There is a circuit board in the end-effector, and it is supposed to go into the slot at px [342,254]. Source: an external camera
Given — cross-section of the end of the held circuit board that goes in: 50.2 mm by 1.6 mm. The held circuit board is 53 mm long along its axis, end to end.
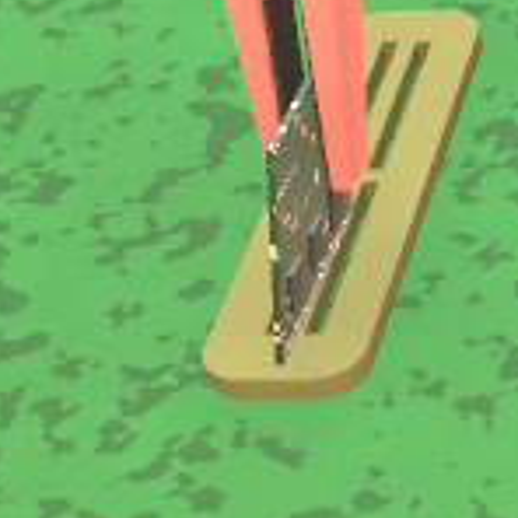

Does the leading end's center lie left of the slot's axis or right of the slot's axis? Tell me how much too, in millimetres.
left, 7.2 mm

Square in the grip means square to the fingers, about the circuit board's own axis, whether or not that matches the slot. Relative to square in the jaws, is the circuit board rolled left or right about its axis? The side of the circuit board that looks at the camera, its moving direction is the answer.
left

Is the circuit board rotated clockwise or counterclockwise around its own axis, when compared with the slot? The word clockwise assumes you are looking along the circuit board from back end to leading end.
clockwise

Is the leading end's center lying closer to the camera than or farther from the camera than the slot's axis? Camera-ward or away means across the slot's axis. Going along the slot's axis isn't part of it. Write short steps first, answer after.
Leading end at [315, 289], slot at [342, 254]
Gap along the axis ≈ 0.4 mm
Pushed straight in, it lands at [315, 290]
Its miss has a component of 29.5 px closer to the camera
Scale that way ≈ 2.82 px/mm
Offset = 29.5 / 2.82 = 10.5 mm
Answer: closer

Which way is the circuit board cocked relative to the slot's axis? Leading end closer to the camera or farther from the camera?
farther

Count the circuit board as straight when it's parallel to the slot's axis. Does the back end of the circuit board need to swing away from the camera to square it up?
Yes

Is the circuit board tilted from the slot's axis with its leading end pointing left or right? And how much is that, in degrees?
left, 10°

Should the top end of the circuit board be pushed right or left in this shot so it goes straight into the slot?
Left.
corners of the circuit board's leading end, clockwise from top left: [344, 218], [351, 219], [284, 365], [276, 364]
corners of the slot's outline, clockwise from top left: [362, 181], [378, 181], [321, 332], [304, 333]
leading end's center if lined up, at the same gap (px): [342, 252]
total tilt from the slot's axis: 11°
